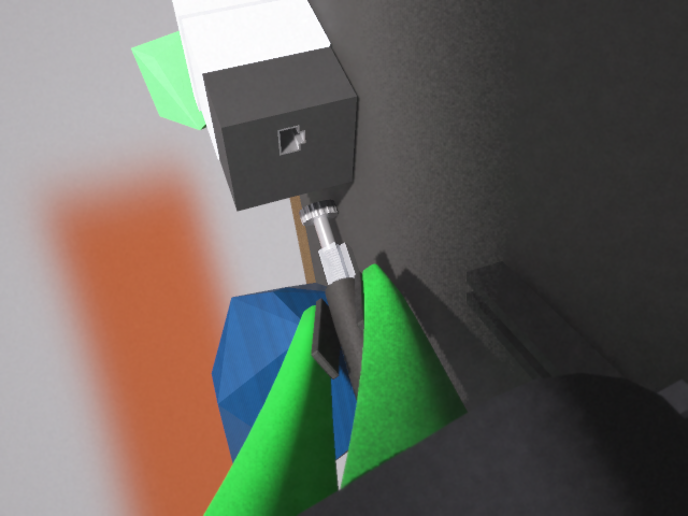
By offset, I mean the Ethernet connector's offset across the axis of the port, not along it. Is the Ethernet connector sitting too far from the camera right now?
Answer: Yes

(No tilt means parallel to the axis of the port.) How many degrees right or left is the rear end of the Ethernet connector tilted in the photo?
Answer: 5° left.

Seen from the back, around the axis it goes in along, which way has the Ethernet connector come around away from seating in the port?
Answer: Counterclockwise

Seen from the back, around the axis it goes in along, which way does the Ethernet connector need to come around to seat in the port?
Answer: Clockwise
